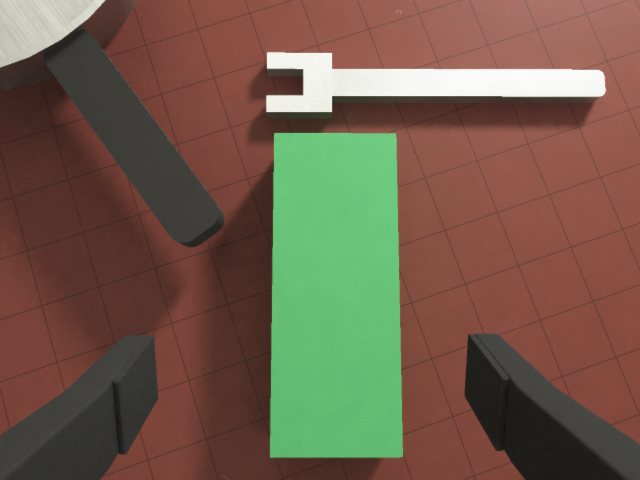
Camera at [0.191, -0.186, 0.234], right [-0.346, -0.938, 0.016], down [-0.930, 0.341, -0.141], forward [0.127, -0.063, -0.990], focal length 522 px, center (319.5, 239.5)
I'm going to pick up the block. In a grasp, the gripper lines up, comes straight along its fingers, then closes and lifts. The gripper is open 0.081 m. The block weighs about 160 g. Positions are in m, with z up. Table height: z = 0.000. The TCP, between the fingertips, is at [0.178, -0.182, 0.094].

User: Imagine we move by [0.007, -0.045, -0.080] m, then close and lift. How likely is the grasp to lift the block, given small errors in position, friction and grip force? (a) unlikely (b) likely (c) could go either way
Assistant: a
